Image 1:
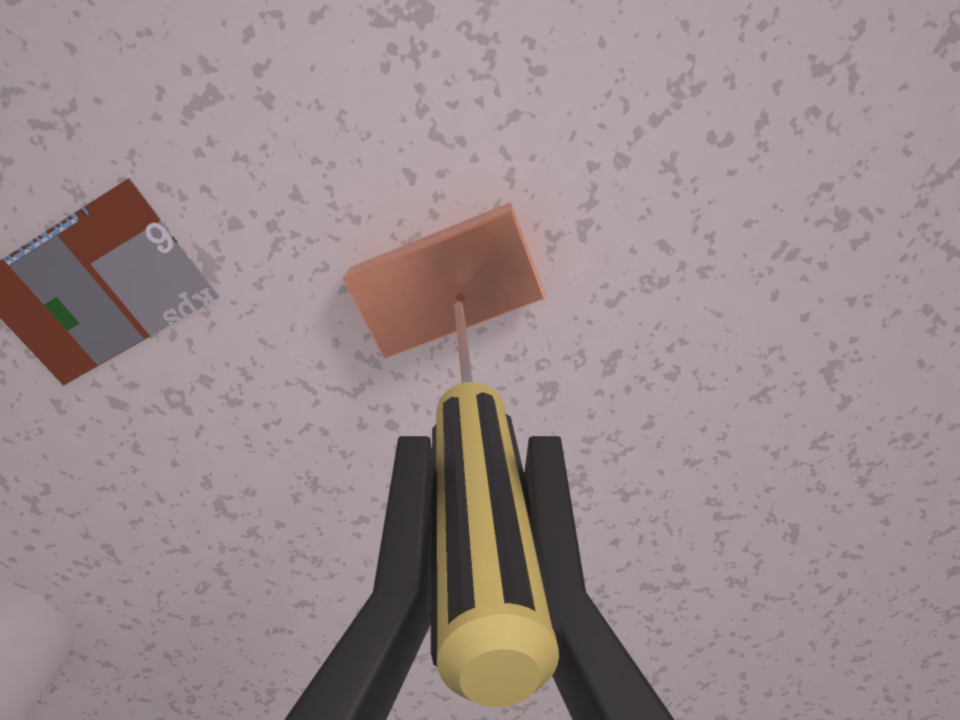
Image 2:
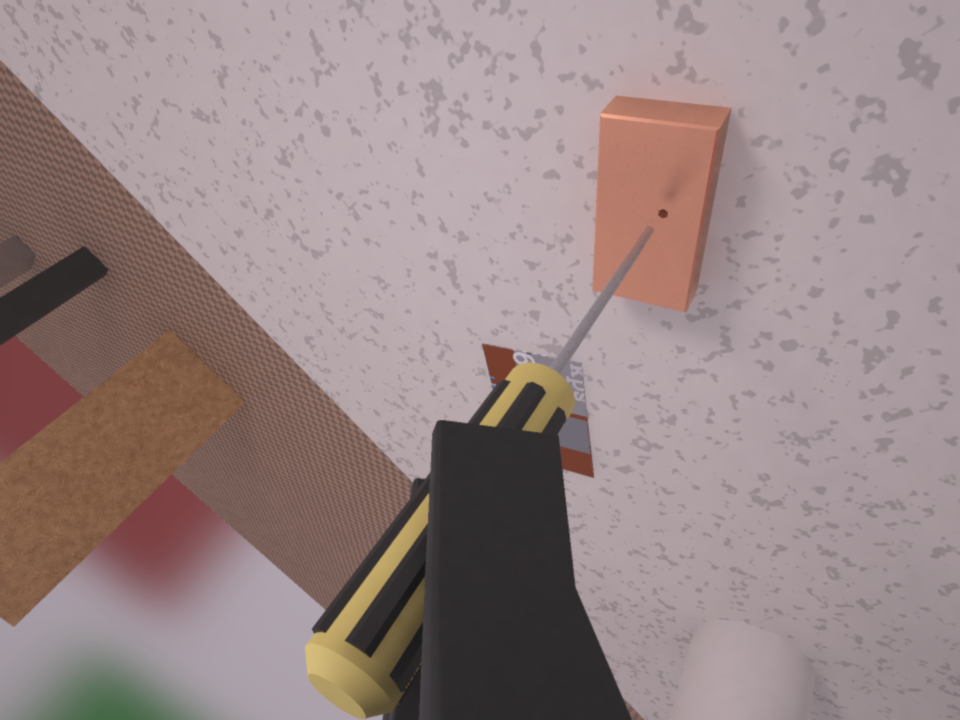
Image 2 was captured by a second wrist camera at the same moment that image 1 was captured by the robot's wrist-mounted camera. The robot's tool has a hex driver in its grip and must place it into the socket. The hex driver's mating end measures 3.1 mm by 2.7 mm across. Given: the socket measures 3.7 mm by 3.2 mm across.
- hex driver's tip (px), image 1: (458, 304)
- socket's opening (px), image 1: (460, 297)
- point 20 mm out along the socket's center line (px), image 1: (458, 315)
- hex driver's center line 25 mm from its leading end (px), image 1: (461, 328)
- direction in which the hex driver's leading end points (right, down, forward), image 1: [-0.07, -0.40, 0.91]
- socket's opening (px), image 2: (663, 213)
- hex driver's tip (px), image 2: (649, 229)
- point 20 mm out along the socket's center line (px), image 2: (644, 245)
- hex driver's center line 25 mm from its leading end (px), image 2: (624, 267)
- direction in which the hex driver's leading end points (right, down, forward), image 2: [0.47, -0.59, 0.66]
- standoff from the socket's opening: 11 mm
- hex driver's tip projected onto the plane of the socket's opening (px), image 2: (659, 212)
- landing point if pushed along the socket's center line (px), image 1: (459, 295)
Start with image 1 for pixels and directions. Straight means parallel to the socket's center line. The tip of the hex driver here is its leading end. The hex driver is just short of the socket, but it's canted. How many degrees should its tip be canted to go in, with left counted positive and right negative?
-4°
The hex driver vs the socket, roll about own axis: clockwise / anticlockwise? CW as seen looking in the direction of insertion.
clockwise
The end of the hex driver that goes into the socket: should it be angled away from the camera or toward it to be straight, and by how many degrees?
Toward the camera, 2°
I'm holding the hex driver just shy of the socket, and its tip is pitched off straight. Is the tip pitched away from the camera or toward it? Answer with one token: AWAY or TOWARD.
AWAY
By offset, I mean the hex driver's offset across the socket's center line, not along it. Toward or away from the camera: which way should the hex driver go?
Away from the camera
